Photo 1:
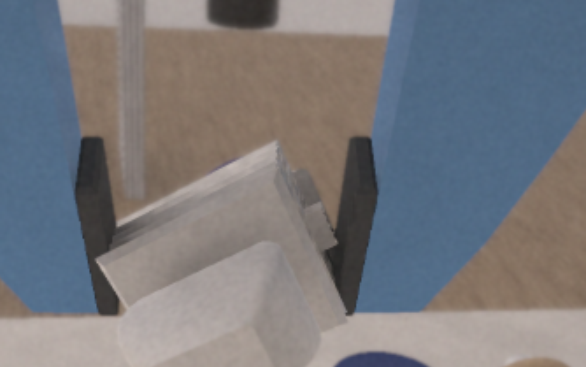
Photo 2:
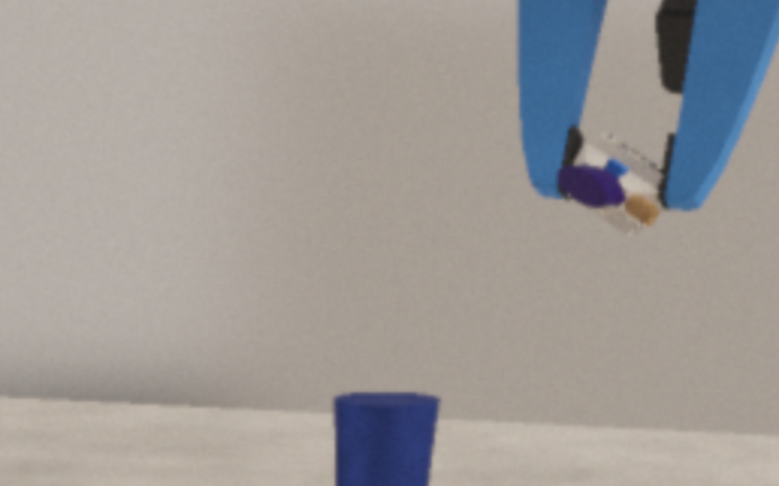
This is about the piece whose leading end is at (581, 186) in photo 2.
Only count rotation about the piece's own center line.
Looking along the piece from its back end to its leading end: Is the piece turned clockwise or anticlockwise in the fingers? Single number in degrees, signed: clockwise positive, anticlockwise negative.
-27.0
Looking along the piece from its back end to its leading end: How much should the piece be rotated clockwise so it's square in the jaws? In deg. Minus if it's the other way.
27.0
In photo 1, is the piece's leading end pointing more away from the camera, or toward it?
Away
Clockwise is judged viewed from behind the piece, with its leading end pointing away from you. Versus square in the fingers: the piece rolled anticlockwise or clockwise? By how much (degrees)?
Anticlockwise, 27.0°
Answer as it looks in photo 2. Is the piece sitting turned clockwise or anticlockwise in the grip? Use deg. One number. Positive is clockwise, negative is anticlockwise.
27.0
